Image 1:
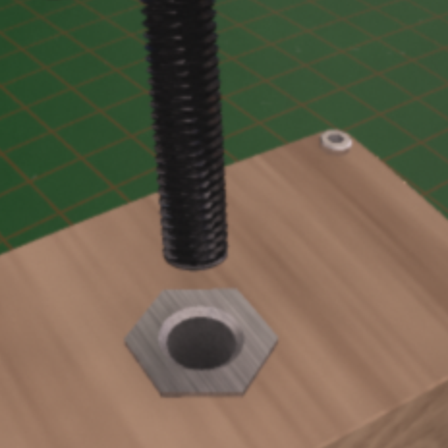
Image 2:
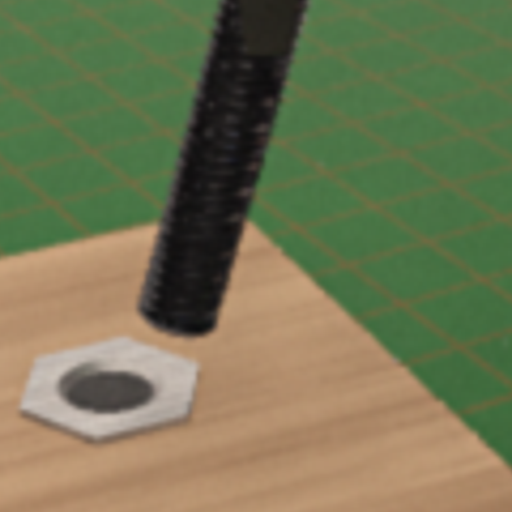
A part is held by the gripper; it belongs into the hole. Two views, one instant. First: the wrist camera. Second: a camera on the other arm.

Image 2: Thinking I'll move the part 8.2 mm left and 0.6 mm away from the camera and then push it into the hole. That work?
No. Swing the part's top 16° left, pivoting on its tip. Then make that move, and guide it straight in.
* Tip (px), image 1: [195, 255]
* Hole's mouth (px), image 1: [201, 337]
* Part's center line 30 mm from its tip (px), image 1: [182, 59]
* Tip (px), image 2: [176, 317]
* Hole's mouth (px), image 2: [110, 385]
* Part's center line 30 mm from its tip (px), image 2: [240, 88]
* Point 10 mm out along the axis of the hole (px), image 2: [106, 312]
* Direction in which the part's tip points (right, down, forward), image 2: [-0.22, 0.85, 0.47]
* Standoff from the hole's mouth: 9.2 mm
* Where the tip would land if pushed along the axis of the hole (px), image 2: [178, 384]
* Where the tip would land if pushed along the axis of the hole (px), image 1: [196, 298]
